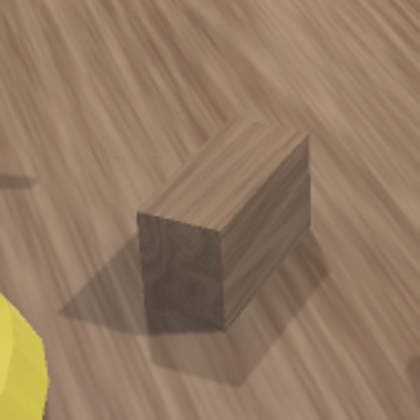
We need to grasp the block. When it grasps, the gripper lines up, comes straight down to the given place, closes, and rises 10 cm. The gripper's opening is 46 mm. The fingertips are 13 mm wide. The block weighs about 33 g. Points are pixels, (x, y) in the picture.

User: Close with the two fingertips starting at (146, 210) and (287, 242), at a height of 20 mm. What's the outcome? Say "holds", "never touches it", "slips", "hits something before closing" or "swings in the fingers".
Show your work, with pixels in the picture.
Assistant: Way in: clear.
The fingers overlap it by 14 mm from their tips.
Width at the pads: 26 mm
Once gripped, the pads press on it head-on.
Weight: about 33 g
Center of mass: (228, 220), 9 mm horizontally from the middle of where it's gripped
The pads can hold that.
Answer: holds
